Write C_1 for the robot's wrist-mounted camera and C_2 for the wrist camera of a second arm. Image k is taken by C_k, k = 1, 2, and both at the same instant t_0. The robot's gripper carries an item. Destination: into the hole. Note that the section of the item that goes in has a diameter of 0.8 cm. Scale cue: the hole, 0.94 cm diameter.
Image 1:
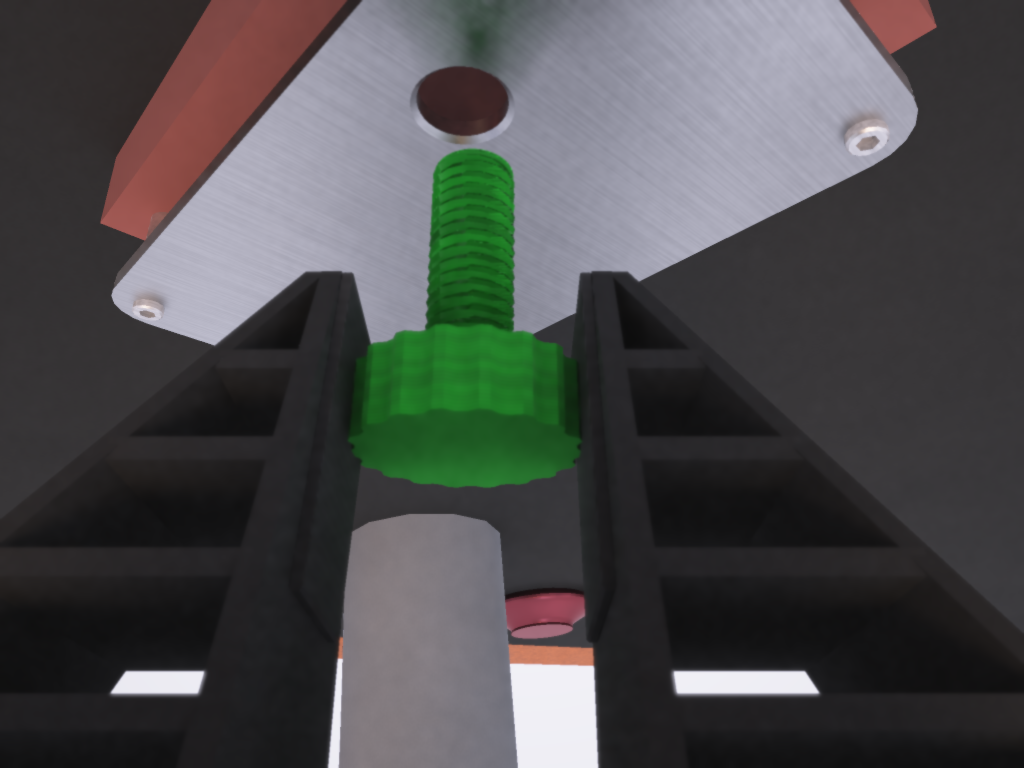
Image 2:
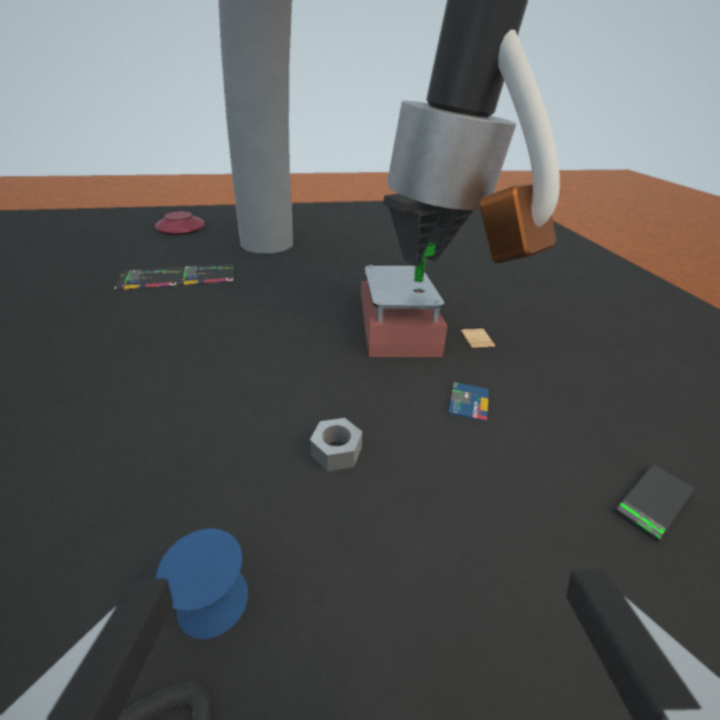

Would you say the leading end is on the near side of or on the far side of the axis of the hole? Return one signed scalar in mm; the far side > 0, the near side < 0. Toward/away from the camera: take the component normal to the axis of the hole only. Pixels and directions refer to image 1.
+0.5
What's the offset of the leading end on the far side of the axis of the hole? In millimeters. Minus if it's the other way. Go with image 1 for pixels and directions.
+0.5
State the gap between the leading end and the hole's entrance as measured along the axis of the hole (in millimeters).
8.0 mm
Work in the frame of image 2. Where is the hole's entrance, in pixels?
[419, 290]
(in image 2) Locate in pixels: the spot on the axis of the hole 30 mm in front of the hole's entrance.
[422, 252]
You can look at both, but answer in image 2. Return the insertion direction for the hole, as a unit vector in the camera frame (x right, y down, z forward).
[-0.03, 0.87, 0.49]
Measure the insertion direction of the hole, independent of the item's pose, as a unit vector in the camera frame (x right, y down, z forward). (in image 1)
[0.00, -0.91, 0.42]
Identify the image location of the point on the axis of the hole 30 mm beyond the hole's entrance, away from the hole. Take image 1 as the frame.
[453, 376]
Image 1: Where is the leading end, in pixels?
[474, 174]
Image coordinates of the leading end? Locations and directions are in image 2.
[418, 281]
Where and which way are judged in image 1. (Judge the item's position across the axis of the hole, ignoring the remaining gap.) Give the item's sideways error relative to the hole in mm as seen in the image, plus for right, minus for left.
+1.3 mm
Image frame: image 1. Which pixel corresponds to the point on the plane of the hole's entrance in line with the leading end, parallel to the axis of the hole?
[475, 112]
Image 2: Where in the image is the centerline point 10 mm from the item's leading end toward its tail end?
[419, 268]
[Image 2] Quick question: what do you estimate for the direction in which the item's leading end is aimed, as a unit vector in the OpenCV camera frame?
[-0.03, 0.87, 0.49]
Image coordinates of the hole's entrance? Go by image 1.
[462, 107]
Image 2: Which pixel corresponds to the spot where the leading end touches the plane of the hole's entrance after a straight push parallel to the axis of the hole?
[417, 290]
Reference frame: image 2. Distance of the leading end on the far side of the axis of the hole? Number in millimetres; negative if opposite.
-0.7
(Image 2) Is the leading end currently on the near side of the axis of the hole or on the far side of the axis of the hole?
Near side
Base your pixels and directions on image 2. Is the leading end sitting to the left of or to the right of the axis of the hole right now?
Left
